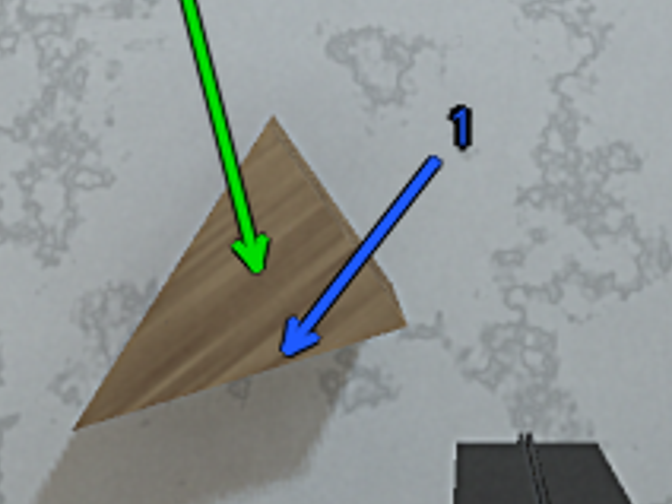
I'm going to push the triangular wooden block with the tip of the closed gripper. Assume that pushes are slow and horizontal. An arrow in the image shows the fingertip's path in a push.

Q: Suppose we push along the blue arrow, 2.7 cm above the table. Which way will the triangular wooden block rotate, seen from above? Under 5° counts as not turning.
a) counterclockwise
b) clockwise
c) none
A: b
